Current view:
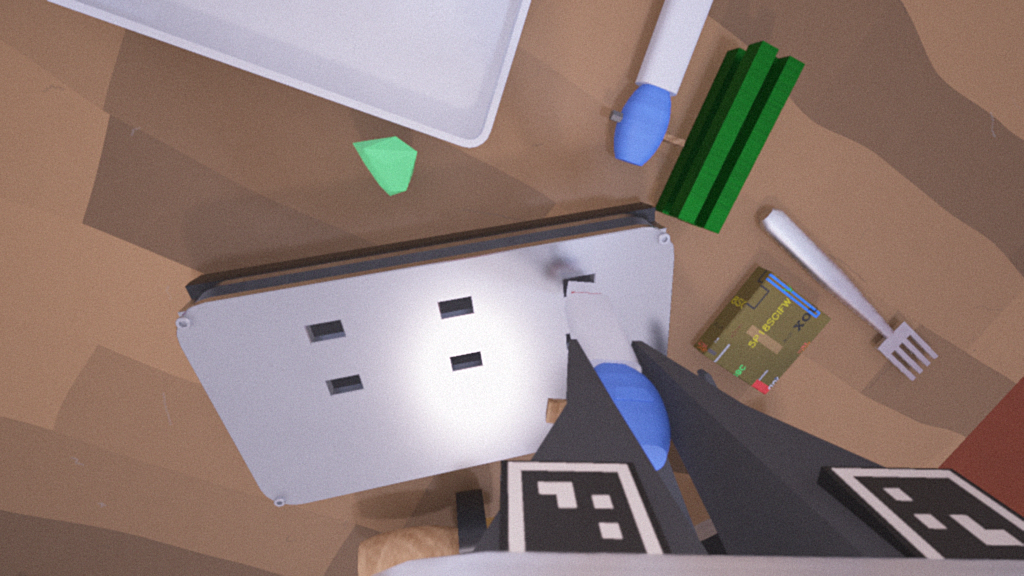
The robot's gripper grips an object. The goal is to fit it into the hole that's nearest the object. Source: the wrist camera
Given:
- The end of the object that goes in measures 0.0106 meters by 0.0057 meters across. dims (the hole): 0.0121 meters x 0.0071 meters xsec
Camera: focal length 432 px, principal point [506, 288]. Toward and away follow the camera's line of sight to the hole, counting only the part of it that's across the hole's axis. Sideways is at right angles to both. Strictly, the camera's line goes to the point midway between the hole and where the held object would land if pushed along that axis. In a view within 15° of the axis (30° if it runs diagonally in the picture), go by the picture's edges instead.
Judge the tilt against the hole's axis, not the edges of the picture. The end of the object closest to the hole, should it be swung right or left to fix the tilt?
It should be swung left.

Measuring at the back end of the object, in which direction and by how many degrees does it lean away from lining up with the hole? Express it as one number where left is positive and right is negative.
+8°

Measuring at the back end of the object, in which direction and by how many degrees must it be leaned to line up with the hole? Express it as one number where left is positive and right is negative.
-8°

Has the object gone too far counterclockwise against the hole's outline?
No

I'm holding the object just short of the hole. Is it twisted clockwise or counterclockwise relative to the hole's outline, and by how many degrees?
Clockwise, 11 degrees.

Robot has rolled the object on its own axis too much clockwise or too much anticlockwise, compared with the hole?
clockwise

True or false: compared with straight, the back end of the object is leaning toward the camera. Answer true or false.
true

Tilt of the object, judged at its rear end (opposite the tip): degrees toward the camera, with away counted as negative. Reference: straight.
6°
